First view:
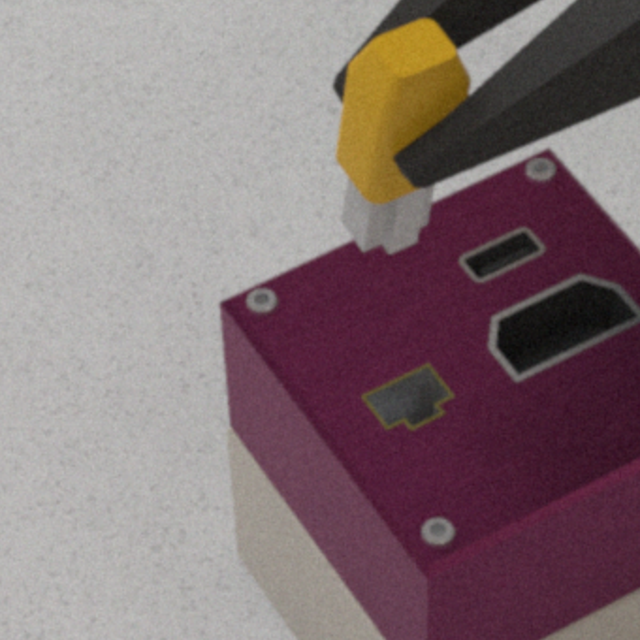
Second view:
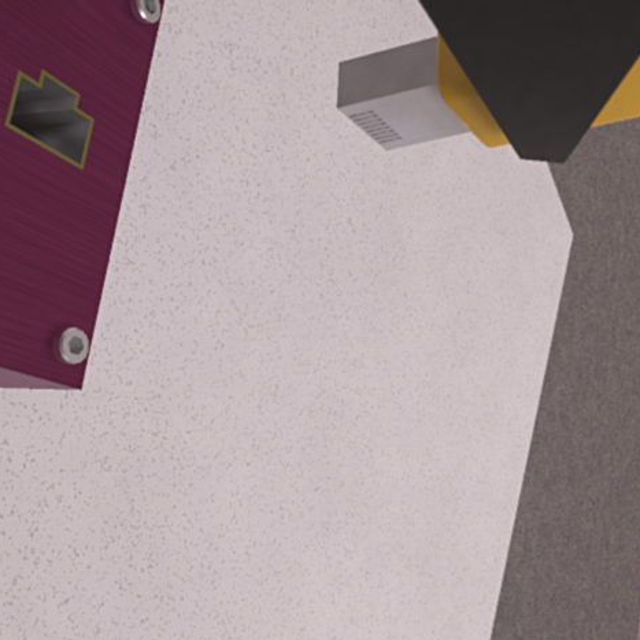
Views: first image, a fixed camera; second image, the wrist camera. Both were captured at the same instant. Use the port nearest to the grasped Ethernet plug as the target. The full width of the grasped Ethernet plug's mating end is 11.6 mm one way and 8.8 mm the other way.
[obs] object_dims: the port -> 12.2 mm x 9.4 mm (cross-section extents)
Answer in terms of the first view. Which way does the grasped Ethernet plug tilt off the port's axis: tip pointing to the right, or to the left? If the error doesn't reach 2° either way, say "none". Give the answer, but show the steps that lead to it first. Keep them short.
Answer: Tip at (384, 224)
30 mm back along its center line: (405, 100)
If it were straight, that would be at (380, 90)
The difference has a component of 24.2 px to the right
At about 6.82 px/mm, that's 24.2 / 6.82 = 3.5 mm
Its back end leans asin(3.5 / 30) = 7° that way, so its tip points to the left
Final answer: Left

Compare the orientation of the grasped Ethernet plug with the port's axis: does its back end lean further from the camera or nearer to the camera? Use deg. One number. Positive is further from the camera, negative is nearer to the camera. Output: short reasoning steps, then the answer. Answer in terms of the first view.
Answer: If it were straight, the grasped Ethernet plug would be seen about 41° from end-on
It's seen about 38° from end-on
Its back end leans 41 - 38 = 3° nearer to the camera, so its tip points further from the camera
Final answer: -3

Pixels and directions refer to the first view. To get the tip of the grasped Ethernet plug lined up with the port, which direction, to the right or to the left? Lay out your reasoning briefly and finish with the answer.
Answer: Tip at (384, 224), port at (407, 396)
Gap along the axis ≈ 47.2 mm
Pushed straight in, it lands at (388, 410)
Its miss has a component of 19.8 px to the left
Scale that way ≈ 6.02 px/mm
Offset = 19.8 / 6.02 = 3.3 mm
Final answer: Right

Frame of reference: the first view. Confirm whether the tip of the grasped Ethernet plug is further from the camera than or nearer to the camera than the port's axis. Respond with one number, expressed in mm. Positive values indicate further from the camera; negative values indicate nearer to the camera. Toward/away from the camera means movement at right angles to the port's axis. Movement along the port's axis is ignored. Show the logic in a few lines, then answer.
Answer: The first view: tip at (384, 224), port at (407, 396)
The second view: tip at (361, 108), port at (51, 122)
Let g be the gap along the axis, d the offset away from the first view's camera, and s the offset to the right in the first view
s ≈ -3.3 mm
In the first view it looks 26.6 mm out along the axis: 0.61 g + 0.79 d = 26.6
In the second view it looks 36.0 mm out along the axis: 0.7 g - 0.64 d - 0.32 s = 36.0
Solving: g = 47.3 mm, d = -2.9 mm
Final answer: -2.9
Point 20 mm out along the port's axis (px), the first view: (406, 320)
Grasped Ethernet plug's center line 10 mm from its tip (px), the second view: (429, 92)
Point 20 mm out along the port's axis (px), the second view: (167, 112)
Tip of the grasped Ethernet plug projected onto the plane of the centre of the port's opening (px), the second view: (77, 131)

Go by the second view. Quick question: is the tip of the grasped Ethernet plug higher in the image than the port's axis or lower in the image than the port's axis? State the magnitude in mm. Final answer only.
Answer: Lower, 1.6 mm

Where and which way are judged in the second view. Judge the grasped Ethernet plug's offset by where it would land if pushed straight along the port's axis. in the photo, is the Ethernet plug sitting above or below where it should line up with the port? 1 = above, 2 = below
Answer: 2
